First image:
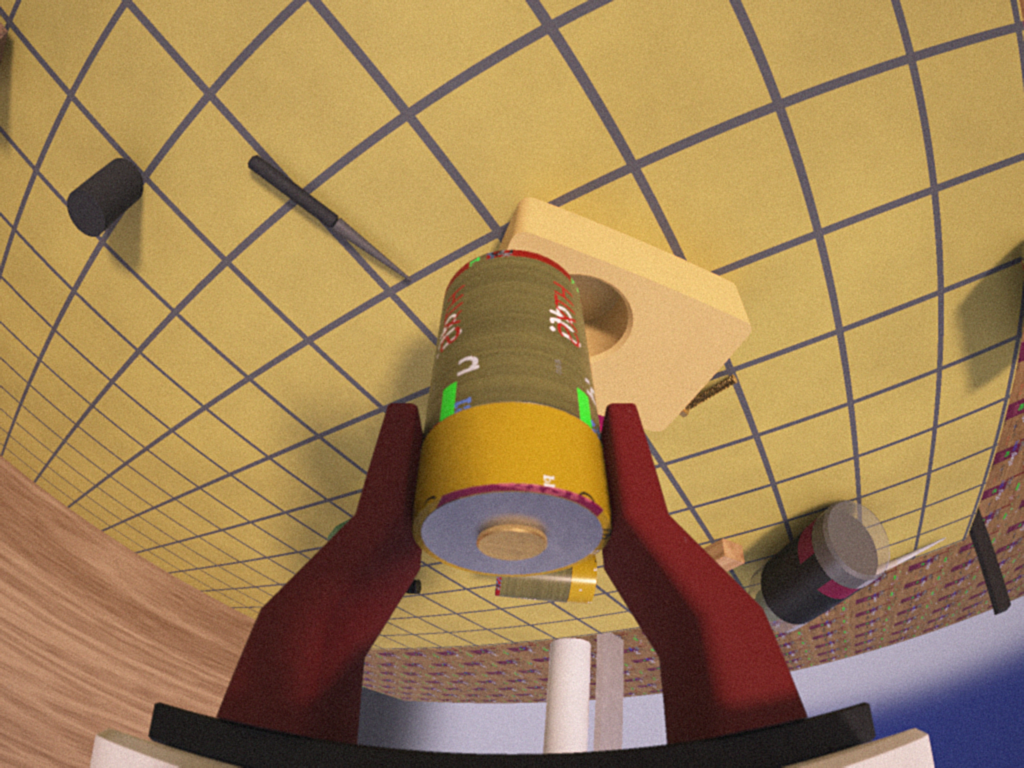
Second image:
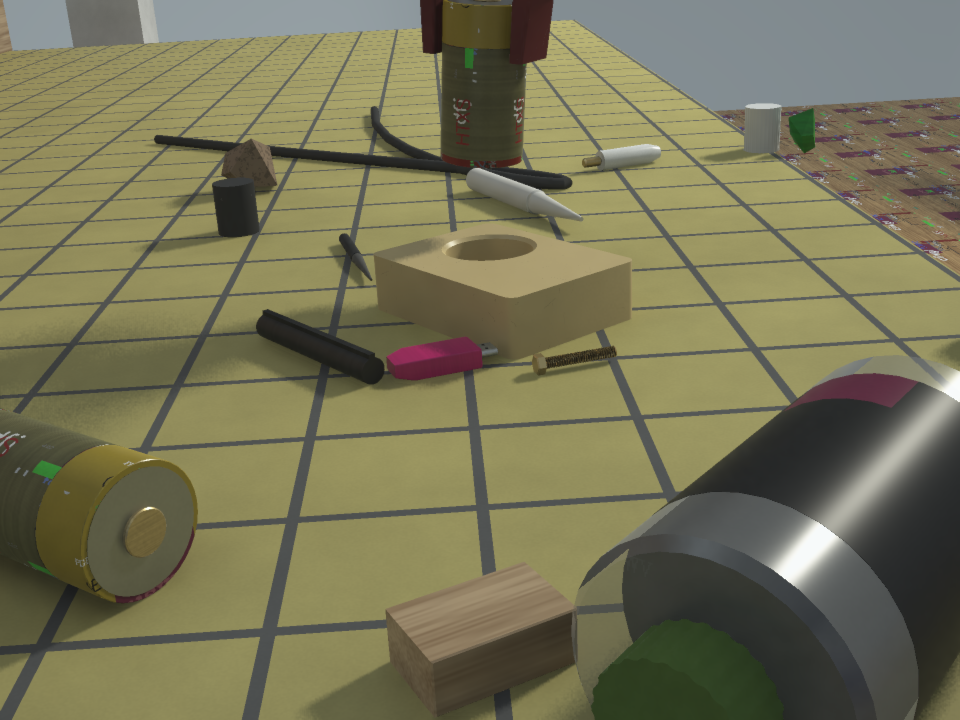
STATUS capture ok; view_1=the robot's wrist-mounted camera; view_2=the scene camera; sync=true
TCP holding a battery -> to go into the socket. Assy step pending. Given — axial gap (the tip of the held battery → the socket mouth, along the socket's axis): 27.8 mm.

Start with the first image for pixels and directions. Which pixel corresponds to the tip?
(511, 307)
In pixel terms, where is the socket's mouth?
(574, 322)
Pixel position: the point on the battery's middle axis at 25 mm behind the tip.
(511, 381)
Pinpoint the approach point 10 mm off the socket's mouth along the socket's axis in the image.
(574, 343)
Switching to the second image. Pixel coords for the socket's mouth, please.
(489, 247)
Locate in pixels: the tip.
(481, 158)
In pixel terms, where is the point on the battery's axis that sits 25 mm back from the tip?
(483, 95)
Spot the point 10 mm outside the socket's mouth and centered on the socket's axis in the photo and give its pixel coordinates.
(488, 221)
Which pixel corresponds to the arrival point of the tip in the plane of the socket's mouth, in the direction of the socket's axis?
(484, 226)
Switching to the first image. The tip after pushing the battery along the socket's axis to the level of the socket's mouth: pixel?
(520, 246)
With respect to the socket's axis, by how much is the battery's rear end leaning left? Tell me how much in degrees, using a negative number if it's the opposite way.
-5
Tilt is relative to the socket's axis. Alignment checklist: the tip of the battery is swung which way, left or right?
left
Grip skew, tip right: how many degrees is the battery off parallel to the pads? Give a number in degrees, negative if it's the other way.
0
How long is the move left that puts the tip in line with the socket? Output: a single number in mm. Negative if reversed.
-17.3
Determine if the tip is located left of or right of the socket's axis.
left
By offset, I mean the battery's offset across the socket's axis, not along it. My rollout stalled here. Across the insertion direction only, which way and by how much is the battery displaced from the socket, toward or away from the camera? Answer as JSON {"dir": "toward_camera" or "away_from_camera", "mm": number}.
{"dir": "toward_camera", "mm": 26.5}
